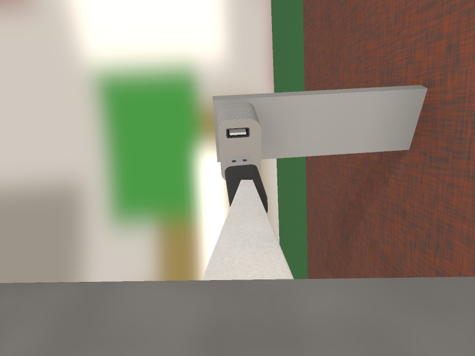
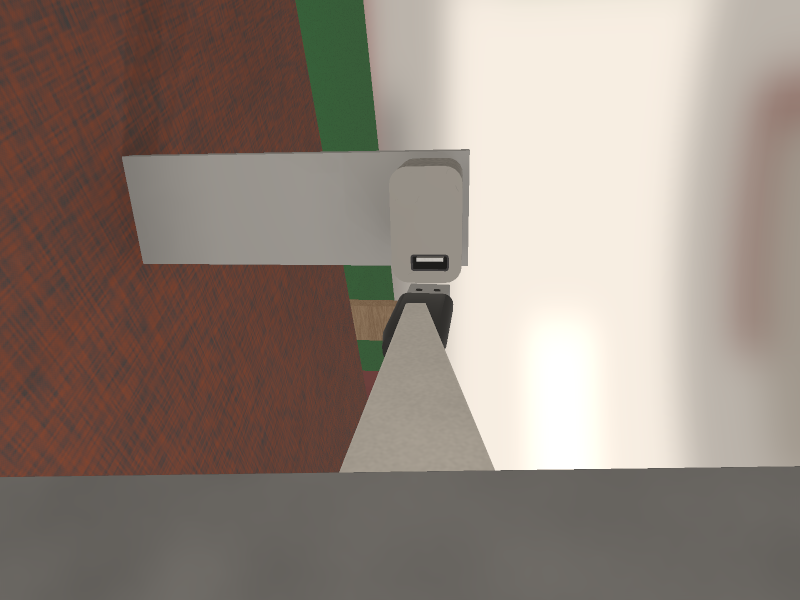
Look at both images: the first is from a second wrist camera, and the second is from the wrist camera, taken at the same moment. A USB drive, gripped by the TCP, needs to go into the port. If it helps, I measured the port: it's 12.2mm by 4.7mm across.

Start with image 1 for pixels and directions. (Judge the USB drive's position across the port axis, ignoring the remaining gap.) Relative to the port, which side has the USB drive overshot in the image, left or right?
Left
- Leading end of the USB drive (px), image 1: x=238, y=159
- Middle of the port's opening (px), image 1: x=237, y=132
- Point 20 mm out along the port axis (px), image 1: x=240, y=148
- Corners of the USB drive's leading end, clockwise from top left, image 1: x=225, y=156, x=249, y=154, x=250, y=161, x=226, y=163
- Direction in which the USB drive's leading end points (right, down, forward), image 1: [-0.13, -0.53, 0.84]
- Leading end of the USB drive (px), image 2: x=430, y=290
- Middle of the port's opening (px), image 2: x=429, y=262
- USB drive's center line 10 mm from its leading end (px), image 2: x=426, y=302
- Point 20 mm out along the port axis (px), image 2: x=425, y=280
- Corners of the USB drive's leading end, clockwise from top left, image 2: x=410, y=283, x=450, y=284, x=450, y=298, x=410, y=297
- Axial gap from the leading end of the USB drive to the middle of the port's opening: 30.4 mm
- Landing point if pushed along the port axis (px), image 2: x=435, y=262
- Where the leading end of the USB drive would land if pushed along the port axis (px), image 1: x=234, y=133
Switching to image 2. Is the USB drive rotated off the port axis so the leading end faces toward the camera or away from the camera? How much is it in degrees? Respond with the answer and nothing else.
0 deg
